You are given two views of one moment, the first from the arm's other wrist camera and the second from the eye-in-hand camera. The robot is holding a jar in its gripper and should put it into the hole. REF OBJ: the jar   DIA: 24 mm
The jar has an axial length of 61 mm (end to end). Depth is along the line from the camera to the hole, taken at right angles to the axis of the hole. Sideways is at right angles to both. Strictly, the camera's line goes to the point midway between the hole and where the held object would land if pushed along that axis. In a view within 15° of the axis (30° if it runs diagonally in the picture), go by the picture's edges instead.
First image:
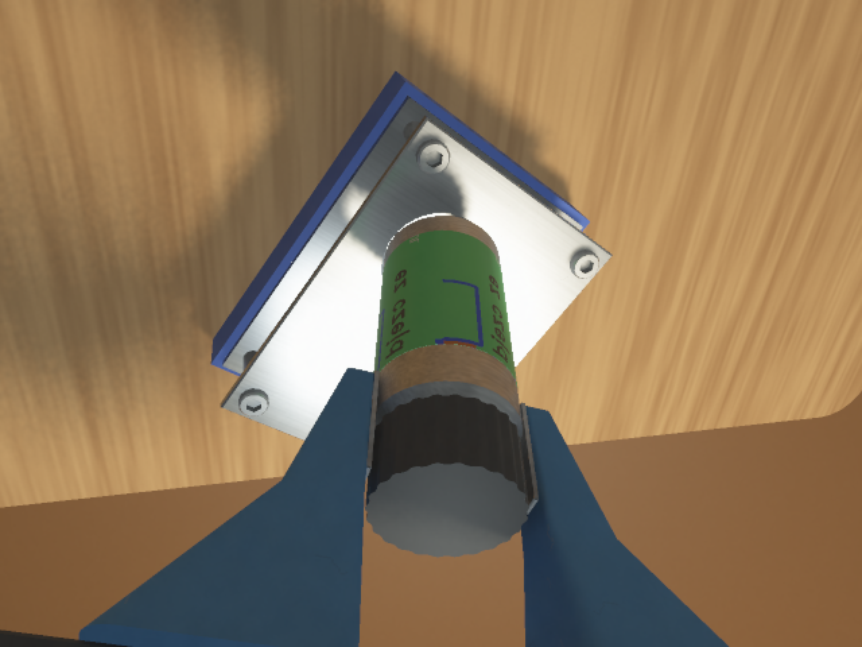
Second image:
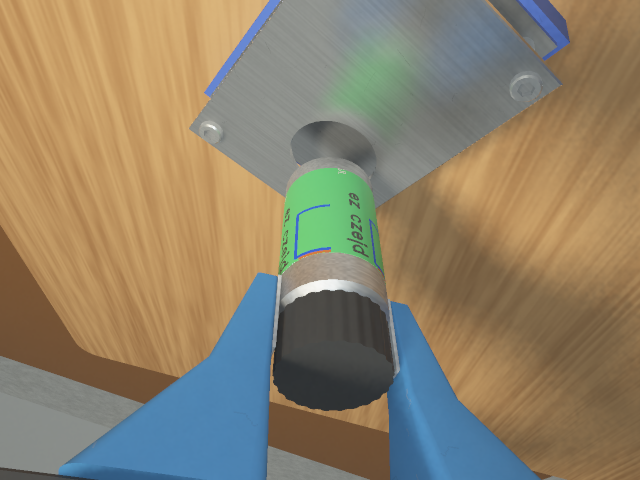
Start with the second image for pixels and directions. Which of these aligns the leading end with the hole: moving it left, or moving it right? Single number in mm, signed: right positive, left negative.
-1.9
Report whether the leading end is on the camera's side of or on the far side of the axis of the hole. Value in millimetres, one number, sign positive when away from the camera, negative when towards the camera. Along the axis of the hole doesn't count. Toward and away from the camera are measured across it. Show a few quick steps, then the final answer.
The second image: leading end at (329, 190), hole at (332, 158)
The first image: leading end at (441, 259), hole at (436, 266)
Let g be the gap along the axis, d the offset away from the second image's camera, and s the offset to the right in the second image
s ≈ 1.9 mm
In the second image it looks 8.7 mm out along the axis: 0.66 g + 0.75 d - 0.01 s = 8.7
In the first image it looks -0.7 mm out along the axis: 0.5 g - 0.68 d - 0.53 s = -0.7
Solving: g = 7.5 mm, d = 5.0 mm
=> 5.0
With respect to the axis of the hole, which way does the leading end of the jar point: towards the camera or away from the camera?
Away
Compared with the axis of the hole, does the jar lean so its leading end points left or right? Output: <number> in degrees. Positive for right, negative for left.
-11
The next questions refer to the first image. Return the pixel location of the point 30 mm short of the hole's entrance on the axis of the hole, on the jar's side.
(475, 337)
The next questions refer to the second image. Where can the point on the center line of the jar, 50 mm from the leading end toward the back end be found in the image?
(332, 331)
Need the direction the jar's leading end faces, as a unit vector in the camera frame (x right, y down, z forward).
[0.00, -0.64, 0.77]
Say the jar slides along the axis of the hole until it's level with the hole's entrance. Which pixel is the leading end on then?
(334, 172)
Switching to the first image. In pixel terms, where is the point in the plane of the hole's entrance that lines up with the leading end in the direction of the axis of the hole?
(433, 244)
